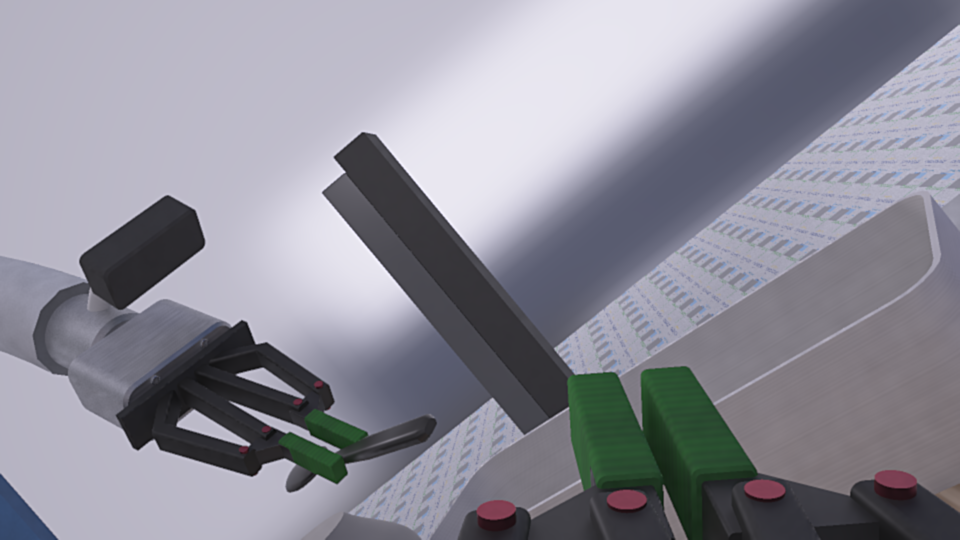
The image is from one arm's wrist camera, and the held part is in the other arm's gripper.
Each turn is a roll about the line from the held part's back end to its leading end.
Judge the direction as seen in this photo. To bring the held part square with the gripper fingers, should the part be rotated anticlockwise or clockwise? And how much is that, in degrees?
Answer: 16 degrees clockwise
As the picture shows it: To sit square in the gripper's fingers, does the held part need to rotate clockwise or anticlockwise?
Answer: Clockwise
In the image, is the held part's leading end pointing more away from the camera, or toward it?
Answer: Toward
